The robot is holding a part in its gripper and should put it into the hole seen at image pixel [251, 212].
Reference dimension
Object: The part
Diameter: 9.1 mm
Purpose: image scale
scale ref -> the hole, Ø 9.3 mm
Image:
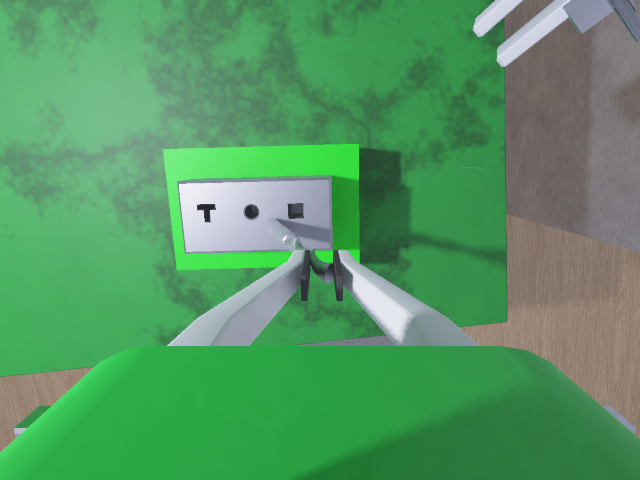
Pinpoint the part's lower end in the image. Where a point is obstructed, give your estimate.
(271, 224)
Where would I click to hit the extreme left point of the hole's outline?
(244, 212)
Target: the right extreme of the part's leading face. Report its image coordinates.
(276, 224)
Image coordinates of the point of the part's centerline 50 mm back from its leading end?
(293, 243)
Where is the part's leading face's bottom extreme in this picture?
(271, 229)
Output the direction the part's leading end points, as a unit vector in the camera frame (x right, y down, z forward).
[-0.37, -0.24, 0.90]
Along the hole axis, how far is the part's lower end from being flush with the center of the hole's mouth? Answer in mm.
Hard to tell when looking along the axis: about 0 to 20 mm. A look from the side would settle it.
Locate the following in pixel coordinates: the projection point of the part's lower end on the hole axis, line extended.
(250, 212)
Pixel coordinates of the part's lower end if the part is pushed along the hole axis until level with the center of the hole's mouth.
(271, 223)
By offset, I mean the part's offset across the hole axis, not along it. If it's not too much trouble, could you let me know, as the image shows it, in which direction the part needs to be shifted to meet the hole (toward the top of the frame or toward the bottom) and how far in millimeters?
Toward the top of the frame, 8.0 mm
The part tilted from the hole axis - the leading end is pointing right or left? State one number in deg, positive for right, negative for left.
-22
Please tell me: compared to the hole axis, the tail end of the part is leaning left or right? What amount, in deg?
right, 22 degrees
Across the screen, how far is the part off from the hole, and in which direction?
13.7 mm to the right
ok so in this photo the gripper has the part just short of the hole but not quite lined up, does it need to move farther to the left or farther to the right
farther to the left
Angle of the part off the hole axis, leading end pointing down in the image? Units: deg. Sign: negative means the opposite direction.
-3
